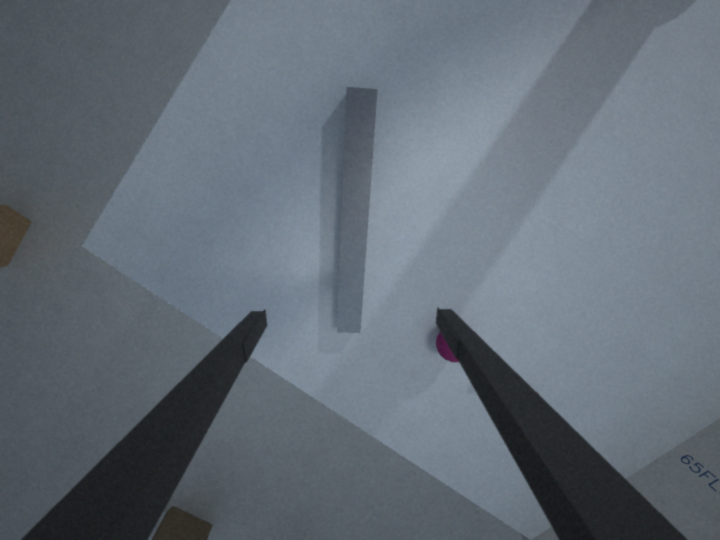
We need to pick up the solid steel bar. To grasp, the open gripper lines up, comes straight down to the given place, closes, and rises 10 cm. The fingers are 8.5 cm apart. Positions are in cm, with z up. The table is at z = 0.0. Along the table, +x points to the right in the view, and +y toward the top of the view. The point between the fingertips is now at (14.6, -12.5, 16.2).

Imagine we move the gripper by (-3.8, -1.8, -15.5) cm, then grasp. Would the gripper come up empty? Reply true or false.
true

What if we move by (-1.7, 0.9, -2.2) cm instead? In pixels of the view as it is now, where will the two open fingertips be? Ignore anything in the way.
(245, 284) and (396, 283)

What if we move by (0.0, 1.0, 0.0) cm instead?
(264, 299) and (437, 297)
